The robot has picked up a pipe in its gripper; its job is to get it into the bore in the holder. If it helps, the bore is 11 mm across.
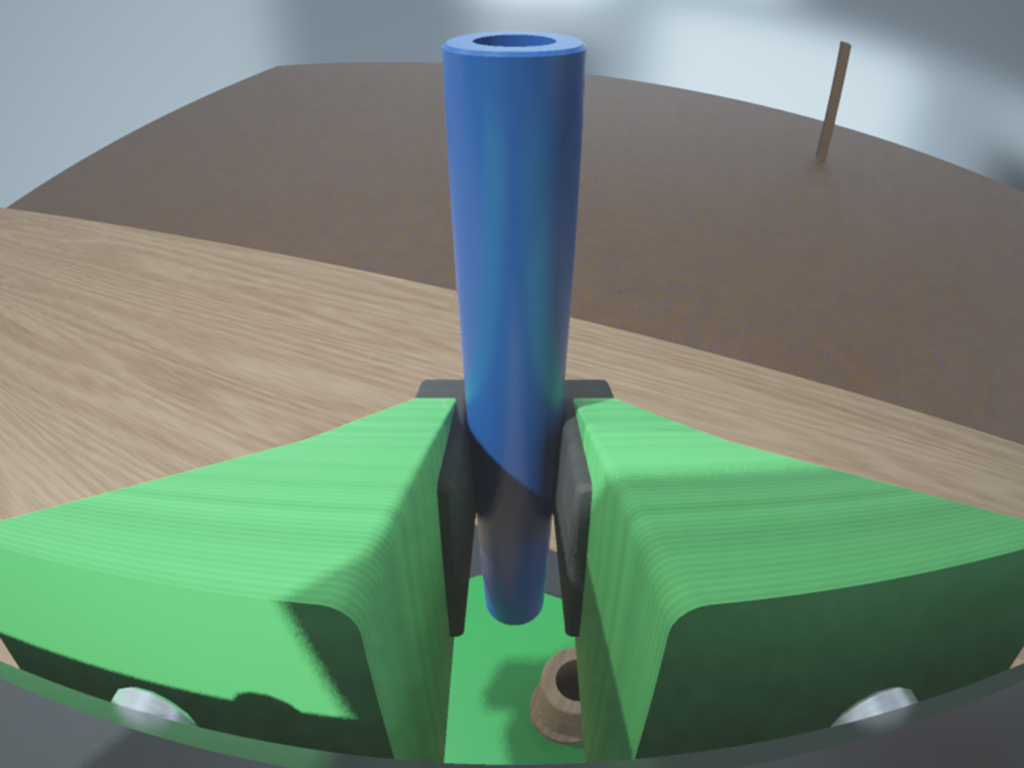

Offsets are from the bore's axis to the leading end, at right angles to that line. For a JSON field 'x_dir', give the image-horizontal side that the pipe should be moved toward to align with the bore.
right
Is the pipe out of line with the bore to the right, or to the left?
left
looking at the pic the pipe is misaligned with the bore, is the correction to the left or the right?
to the right
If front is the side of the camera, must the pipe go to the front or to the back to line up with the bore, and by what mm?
To the front, 2.1 mm.
